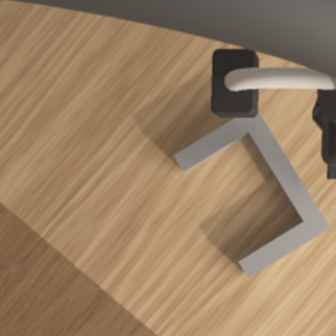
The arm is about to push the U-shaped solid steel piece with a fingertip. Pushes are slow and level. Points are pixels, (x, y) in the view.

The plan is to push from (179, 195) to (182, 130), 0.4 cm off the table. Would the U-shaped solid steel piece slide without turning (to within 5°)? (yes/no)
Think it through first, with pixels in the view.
In the view, it goes mostly up.
The center of mass is at (262, 185).
The push's line passes left of the center of mass.
Pushing up, left of the center of mass, turns it clockwise.
Answer: no
